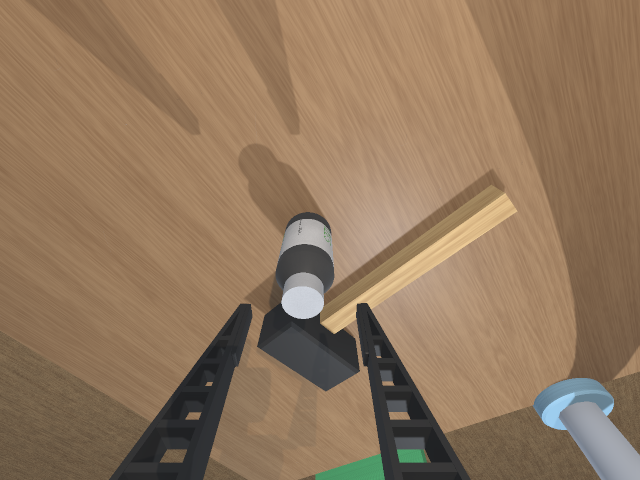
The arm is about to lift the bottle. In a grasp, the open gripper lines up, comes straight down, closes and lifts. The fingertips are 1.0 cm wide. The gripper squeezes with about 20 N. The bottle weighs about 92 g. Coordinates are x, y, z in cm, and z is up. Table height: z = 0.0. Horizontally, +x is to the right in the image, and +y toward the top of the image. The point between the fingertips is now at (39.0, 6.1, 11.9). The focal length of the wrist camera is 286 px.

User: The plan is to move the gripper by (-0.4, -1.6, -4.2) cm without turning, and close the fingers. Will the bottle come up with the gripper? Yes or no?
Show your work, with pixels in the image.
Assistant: Open fingertips: (260, 285) and (343, 285)
Their height above the table: 7.6 cm
Way in: clear.
The fingers overlap it by 2.4 cm from their tips.
Width at the pads: 3.5 cm
Once gripped, the pads press on it about 30° from head-on.
Weight: about 92 g
Center of mass: (306, 257), 0.4 cm horizontally from the middle of where it's gripped
The pads can hold that.
Answer: Yes
